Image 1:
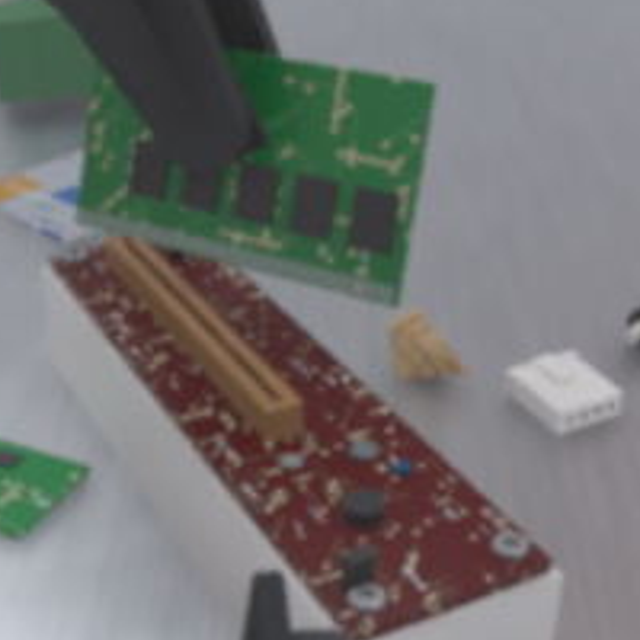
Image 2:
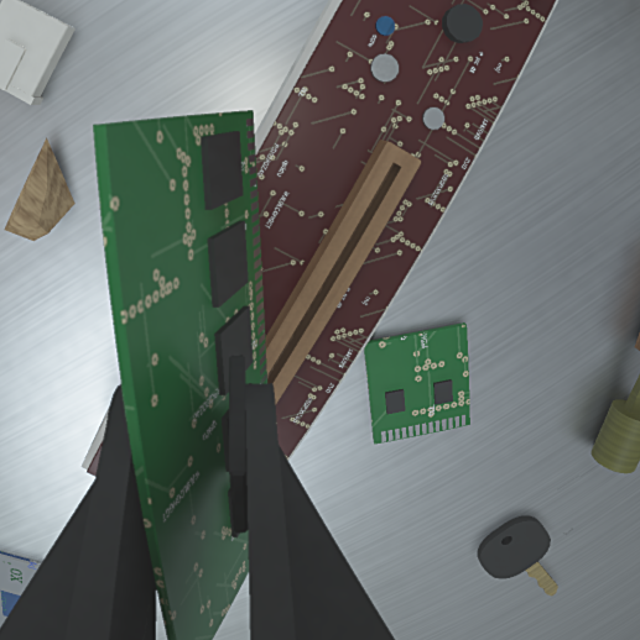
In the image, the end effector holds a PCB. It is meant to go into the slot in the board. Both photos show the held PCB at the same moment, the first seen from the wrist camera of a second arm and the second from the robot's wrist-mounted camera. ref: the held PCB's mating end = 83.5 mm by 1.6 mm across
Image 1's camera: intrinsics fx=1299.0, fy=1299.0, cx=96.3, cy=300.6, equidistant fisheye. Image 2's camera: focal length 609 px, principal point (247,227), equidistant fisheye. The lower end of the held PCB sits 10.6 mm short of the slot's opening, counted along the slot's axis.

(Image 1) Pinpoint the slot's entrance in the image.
(192,309)

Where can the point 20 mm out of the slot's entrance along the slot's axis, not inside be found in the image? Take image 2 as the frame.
(296,391)

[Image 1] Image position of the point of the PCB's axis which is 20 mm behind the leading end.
(239,171)

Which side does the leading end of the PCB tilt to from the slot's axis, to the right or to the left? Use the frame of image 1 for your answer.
Left

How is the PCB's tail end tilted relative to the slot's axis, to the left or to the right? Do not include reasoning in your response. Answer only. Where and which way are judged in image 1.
Right

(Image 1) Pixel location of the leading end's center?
(225,262)

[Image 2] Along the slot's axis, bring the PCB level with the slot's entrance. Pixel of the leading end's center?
(261,322)

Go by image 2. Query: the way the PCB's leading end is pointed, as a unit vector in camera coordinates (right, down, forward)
[0.33, -0.21, 0.92]

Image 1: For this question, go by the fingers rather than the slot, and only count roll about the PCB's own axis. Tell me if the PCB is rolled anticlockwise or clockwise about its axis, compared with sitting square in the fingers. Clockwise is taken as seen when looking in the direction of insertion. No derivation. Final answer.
Anticlockwise

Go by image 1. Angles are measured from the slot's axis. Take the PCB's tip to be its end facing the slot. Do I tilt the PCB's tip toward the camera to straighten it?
No.

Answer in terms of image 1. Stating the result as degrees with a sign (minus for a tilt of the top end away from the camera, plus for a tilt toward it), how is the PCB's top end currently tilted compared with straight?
-16°

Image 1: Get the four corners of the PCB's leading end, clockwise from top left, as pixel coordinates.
(81,225), (85,225), (390,305), (387,305)

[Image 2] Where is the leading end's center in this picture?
(261,343)

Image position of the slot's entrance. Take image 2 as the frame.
(290,346)

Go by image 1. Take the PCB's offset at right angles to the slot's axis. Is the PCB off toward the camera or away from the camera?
away from the camera

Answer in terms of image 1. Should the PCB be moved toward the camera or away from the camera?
toward the camera

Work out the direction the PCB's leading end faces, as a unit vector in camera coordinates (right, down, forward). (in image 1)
[-0.13, 0.97, 0.22]

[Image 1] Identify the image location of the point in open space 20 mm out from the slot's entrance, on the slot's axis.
(188,227)

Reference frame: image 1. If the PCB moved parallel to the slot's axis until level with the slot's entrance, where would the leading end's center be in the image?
(226,305)

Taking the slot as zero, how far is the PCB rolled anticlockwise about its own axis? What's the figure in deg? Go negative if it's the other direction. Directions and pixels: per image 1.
32

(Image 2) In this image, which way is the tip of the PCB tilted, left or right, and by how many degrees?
Right, 19 degrees

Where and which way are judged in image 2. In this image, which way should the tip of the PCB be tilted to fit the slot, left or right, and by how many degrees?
Left, 19 degrees
